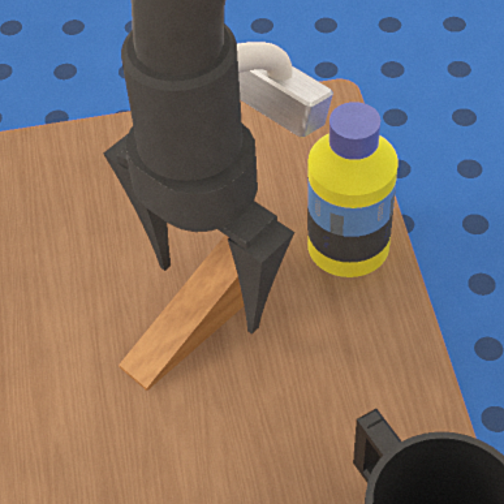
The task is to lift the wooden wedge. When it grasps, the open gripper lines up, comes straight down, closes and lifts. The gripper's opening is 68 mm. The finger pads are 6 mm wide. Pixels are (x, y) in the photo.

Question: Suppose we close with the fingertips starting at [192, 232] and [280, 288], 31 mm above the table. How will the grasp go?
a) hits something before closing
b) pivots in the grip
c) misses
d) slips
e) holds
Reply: e
